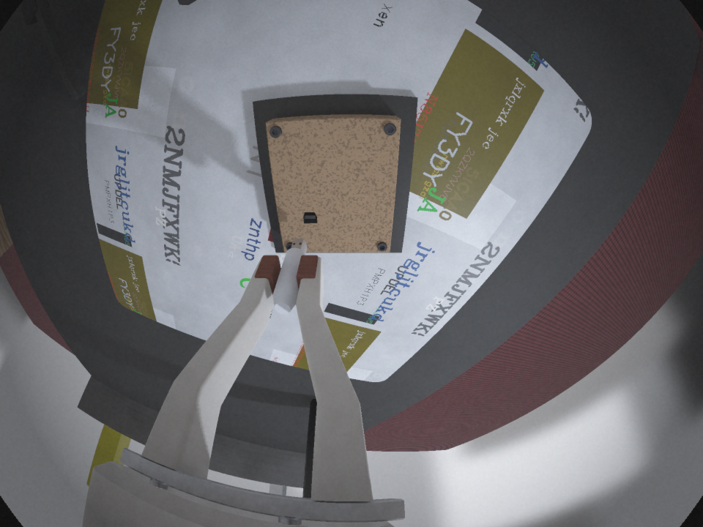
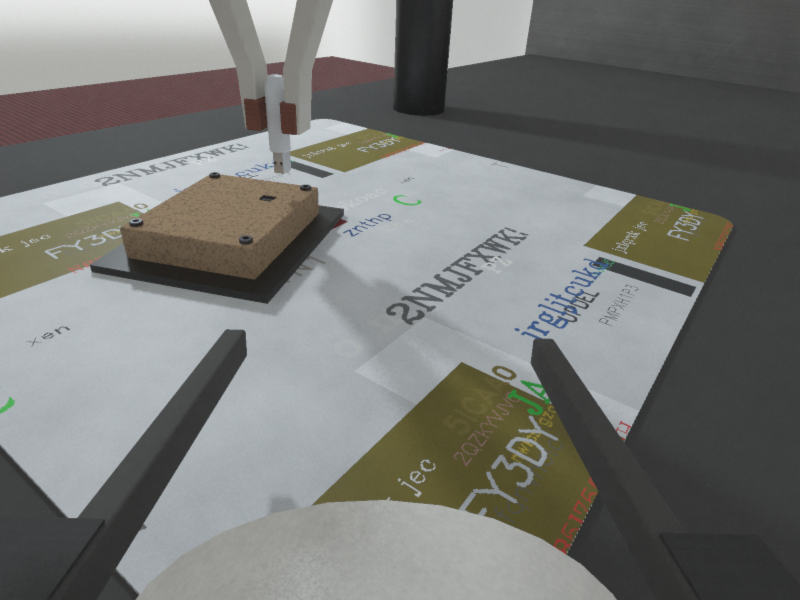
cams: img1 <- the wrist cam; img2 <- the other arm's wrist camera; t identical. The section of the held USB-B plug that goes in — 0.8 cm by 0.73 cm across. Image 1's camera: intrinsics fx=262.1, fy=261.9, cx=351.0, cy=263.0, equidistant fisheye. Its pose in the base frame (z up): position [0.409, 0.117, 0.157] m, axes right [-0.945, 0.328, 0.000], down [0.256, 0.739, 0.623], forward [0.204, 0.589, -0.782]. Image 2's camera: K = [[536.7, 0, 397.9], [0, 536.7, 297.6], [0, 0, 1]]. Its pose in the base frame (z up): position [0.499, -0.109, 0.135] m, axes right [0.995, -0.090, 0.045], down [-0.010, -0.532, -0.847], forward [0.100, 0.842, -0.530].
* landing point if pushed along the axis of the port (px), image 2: x=283, y=193
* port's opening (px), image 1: x=310, y=217
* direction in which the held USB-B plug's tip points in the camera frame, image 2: [-0.04, 0.85, 0.53]
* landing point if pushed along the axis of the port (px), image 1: x=303, y=231
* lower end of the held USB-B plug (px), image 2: x=281, y=171
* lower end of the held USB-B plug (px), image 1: x=299, y=243

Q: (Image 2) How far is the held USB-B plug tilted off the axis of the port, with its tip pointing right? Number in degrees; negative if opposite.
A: 0
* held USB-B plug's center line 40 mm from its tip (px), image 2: x=276, y=96
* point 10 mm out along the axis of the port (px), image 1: x=307, y=226

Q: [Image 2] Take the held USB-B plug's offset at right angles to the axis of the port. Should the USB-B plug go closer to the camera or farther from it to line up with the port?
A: Closer

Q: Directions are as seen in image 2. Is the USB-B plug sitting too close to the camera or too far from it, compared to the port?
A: Too far
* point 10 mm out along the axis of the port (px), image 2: x=265, y=181
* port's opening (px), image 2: x=267, y=198
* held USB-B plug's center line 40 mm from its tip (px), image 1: x=286, y=292

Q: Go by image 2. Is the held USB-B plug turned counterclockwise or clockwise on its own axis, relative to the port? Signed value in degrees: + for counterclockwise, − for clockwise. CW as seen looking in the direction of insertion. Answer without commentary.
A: 0

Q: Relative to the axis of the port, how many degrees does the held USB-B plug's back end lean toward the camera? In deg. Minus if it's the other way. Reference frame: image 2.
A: 0

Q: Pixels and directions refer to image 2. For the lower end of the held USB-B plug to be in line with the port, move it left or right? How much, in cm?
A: left, 0.90 cm

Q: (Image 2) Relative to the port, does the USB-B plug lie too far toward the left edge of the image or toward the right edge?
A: It lies too far toward the right edge.
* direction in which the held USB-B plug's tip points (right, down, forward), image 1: [0.00, -0.62, 0.78]
